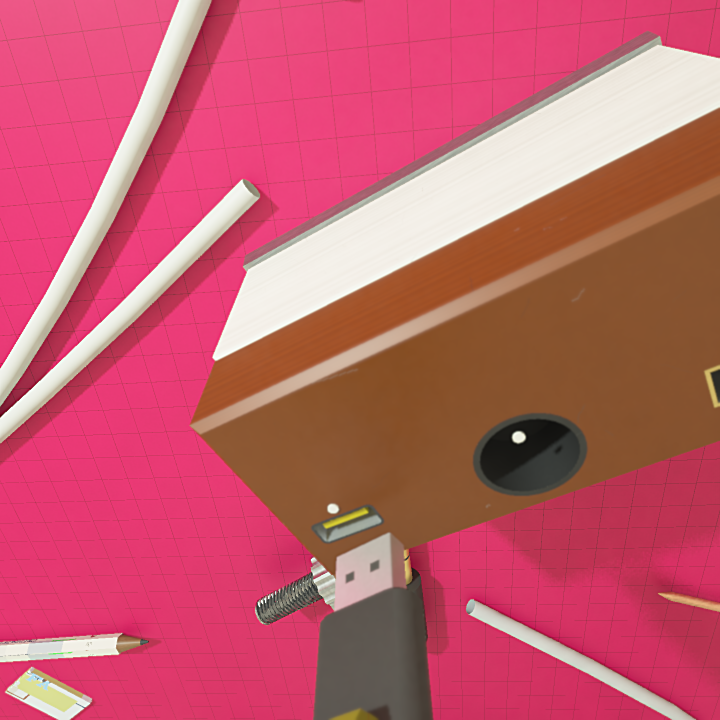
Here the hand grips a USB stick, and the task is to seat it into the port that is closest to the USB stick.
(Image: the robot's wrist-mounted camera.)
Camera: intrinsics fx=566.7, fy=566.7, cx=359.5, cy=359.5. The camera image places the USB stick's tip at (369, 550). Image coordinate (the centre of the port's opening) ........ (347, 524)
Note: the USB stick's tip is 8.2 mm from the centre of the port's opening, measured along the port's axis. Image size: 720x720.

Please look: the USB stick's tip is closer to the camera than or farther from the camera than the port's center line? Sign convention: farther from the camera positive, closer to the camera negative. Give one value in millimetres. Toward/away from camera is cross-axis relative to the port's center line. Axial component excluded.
-2.7
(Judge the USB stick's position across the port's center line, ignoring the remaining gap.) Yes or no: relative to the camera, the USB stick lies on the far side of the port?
No
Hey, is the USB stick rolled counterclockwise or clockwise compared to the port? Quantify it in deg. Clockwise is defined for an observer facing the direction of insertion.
counterclockwise, 7.3°
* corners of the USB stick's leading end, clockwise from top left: (336, 556), (389, 531), (404, 544), (351, 569)
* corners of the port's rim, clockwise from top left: (312, 527), (369, 505), (382, 521), (326, 542)
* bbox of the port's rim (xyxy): [312, 505, 382, 542]
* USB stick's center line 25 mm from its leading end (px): (370, 694)
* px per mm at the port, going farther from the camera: 3.4
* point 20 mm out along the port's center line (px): (344, 620)
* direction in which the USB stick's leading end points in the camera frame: [0.01, -0.56, 0.83]
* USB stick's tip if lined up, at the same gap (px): (346, 559)
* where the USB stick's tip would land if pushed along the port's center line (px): (369, 515)
